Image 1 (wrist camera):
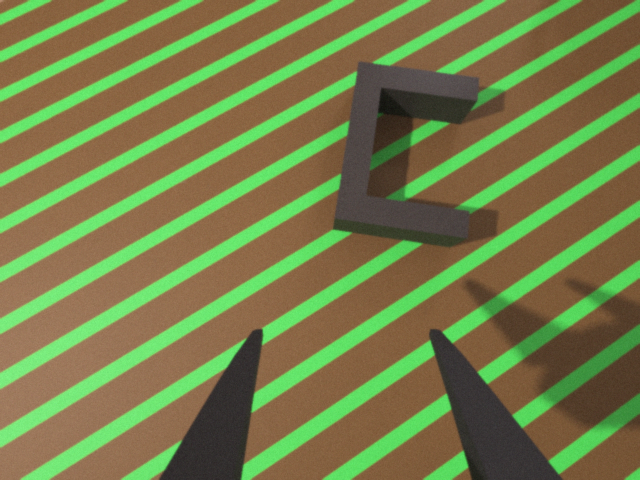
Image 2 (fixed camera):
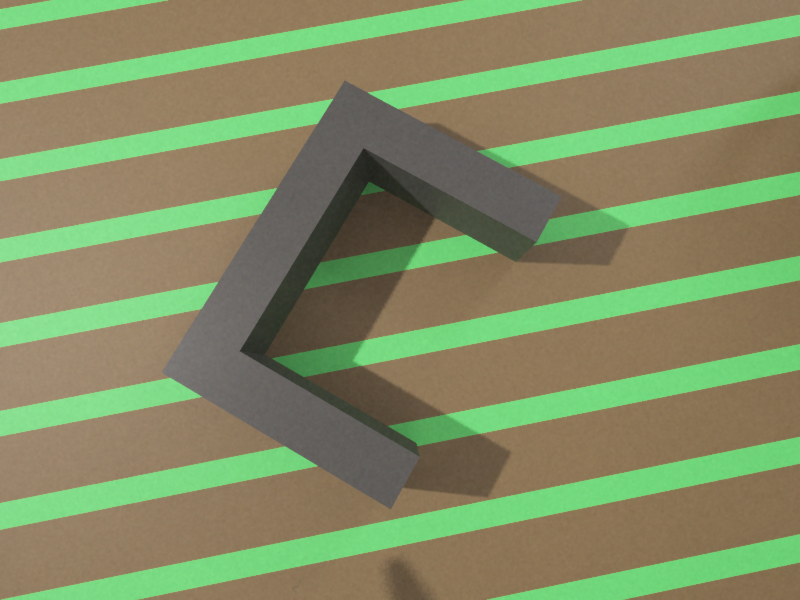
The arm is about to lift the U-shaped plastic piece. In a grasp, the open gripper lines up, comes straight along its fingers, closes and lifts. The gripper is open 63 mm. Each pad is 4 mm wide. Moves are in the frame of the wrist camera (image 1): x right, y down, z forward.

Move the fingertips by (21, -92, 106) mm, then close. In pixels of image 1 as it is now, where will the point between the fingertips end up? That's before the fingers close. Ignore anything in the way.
(366, 154)

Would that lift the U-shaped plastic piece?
No.
